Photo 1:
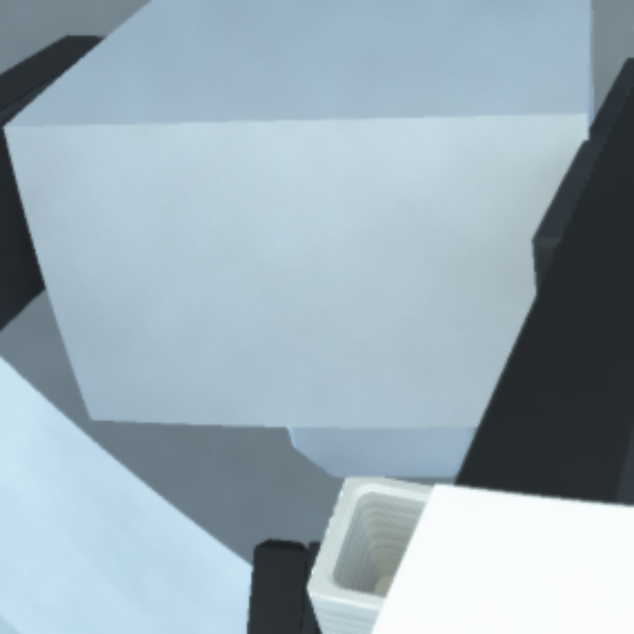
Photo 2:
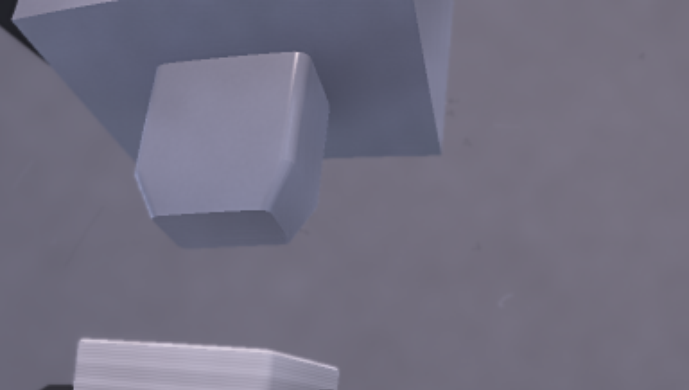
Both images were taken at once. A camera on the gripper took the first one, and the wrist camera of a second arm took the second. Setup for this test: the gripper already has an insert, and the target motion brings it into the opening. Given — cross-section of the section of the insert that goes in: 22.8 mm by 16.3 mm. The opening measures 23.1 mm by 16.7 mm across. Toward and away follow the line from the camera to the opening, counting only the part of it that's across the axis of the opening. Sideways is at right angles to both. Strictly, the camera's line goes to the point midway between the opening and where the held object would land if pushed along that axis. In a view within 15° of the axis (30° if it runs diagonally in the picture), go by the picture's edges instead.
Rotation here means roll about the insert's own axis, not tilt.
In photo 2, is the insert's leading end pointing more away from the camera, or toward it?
Toward
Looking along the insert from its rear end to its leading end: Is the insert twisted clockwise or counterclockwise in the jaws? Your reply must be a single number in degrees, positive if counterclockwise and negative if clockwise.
+12
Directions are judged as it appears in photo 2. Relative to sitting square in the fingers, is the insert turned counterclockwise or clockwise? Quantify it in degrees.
Clockwise, 12°
